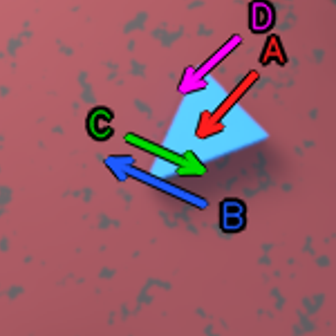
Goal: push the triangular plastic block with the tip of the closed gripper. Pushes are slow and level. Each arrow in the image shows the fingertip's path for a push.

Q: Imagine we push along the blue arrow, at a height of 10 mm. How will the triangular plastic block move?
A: It slides, and turns clockwise by about 25° (seen from above).
